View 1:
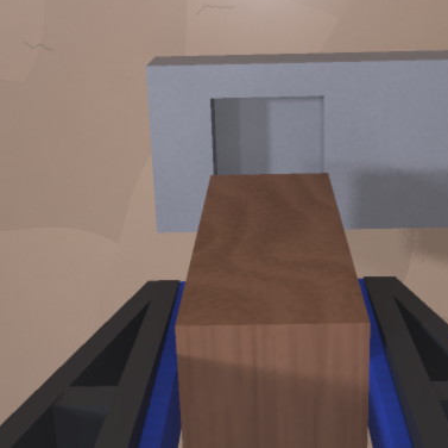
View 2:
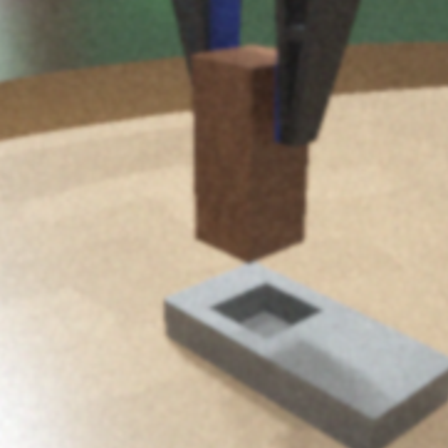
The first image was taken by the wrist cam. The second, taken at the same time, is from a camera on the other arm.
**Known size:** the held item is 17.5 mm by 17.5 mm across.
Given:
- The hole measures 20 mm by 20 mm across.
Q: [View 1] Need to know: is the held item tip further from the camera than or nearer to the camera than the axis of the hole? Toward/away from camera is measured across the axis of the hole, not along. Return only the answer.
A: Further
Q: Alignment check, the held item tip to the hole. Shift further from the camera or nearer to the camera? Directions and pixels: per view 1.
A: Nearer
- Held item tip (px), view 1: [270, 228]
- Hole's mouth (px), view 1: [268, 151]
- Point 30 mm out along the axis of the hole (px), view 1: [269, 216]
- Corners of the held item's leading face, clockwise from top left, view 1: [210, 175], [328, 172], [327, 279], [215, 281]
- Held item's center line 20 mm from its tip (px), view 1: [271, 293]
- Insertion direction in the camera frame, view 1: [0.01, -0.26, 0.97]
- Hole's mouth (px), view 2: [266, 309]
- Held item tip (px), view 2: [249, 240]
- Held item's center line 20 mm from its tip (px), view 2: [251, 155]
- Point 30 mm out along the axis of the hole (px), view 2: [269, 191]
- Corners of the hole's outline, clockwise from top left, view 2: [207, 307], [266, 281], [324, 310], [266, 339]
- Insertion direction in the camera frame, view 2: [0.00, 0.83, 0.55]
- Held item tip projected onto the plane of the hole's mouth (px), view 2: [248, 317]
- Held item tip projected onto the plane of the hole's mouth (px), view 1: [269, 184]
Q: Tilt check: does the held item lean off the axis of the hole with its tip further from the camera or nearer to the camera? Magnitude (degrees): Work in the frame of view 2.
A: 0°
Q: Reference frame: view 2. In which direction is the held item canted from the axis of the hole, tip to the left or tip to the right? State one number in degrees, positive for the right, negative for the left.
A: 0
